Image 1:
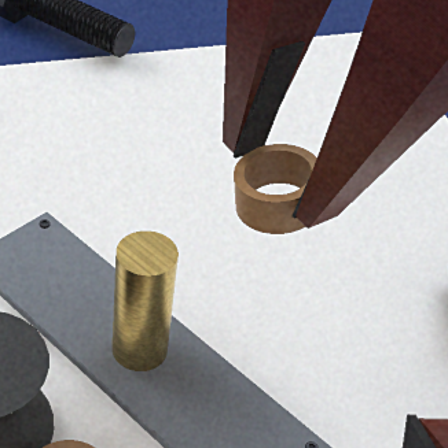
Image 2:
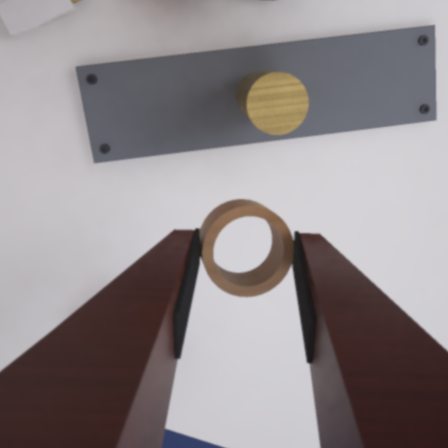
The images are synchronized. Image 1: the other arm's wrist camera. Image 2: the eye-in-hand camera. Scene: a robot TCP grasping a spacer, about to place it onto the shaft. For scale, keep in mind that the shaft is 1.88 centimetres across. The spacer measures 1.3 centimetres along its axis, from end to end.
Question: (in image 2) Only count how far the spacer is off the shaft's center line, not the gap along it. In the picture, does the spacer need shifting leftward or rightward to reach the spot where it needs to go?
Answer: It needs shifting rightward.
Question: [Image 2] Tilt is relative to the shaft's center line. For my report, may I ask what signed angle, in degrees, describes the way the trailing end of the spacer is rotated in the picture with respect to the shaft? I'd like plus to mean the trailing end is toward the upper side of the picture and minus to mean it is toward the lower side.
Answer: +7°
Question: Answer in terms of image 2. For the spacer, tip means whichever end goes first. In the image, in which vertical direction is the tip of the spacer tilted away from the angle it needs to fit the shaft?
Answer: Down
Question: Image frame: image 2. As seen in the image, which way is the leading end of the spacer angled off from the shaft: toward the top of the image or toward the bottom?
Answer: bottom
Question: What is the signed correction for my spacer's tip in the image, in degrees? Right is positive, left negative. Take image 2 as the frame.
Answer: 6°
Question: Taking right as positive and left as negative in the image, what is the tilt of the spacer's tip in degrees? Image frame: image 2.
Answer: -6°
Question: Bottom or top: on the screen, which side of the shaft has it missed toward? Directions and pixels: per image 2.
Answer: bottom
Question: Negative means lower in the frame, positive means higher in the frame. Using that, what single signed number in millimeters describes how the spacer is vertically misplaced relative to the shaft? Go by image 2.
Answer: -40.4 mm
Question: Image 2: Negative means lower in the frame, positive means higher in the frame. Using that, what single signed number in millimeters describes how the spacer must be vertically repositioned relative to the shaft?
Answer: +40.4 mm
